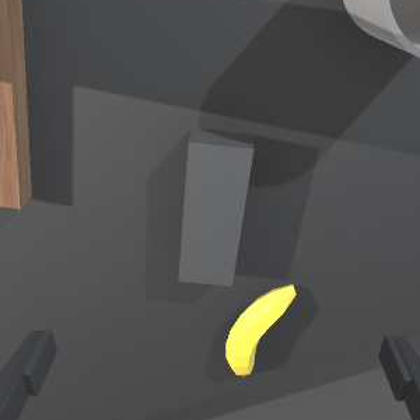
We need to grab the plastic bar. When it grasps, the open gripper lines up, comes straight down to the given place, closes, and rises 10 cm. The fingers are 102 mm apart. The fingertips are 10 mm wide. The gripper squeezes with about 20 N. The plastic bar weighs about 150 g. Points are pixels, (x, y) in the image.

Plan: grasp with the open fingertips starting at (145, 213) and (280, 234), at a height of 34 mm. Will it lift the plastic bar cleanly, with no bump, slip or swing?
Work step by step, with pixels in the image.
Way in: clear.
Between the pads: nothing. They close 4 mm short of it.
Answer: No
